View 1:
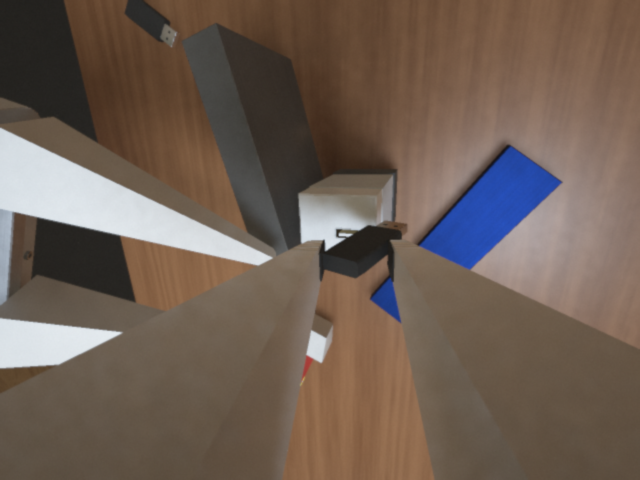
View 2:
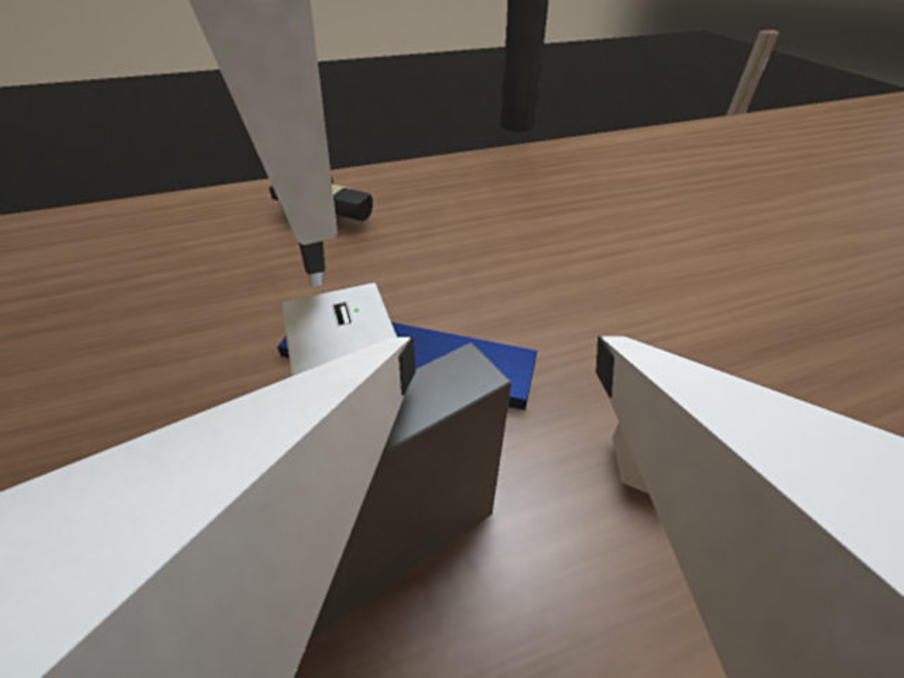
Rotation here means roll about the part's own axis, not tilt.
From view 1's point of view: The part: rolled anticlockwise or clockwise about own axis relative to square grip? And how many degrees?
2° anticlockwise

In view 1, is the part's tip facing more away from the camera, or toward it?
Away

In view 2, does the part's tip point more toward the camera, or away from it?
Away

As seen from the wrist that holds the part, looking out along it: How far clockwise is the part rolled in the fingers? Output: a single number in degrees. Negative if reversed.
-2
